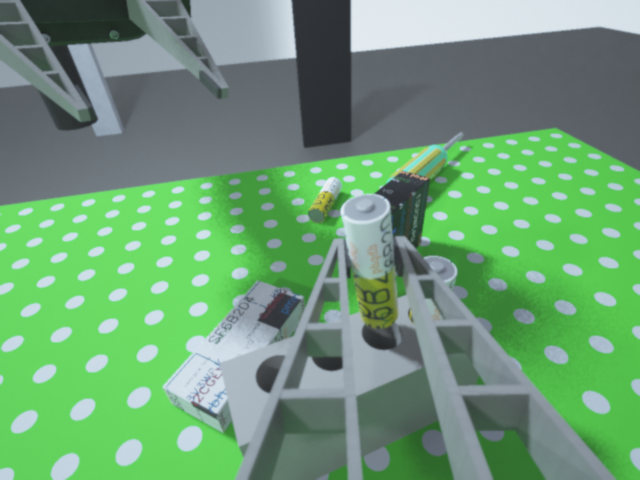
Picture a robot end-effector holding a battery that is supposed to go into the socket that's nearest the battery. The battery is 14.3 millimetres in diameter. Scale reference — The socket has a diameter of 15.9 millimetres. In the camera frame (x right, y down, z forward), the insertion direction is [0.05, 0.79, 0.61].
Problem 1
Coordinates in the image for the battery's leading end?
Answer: (379, 313)

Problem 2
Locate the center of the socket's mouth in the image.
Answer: (381, 333)

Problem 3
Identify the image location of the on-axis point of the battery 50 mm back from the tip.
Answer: (365, 207)

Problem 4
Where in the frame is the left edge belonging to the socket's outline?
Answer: (361, 330)

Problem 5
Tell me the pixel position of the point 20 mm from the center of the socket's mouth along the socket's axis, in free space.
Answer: (384, 297)

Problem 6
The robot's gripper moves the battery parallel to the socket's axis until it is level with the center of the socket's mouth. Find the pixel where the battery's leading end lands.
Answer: (378, 330)

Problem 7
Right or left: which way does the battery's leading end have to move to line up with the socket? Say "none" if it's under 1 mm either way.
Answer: right

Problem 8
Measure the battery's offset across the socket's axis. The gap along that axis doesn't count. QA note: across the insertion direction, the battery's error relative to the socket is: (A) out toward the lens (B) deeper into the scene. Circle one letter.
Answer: B

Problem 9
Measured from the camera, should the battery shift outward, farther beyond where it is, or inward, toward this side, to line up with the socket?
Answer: Inward

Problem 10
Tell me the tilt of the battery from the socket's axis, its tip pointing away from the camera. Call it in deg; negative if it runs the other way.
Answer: 4.0

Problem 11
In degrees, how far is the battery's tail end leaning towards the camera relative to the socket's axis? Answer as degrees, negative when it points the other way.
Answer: 4.0

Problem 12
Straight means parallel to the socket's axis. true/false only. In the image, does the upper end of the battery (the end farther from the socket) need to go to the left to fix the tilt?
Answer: false

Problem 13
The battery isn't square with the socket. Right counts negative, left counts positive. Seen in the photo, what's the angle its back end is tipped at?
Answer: 7.1°
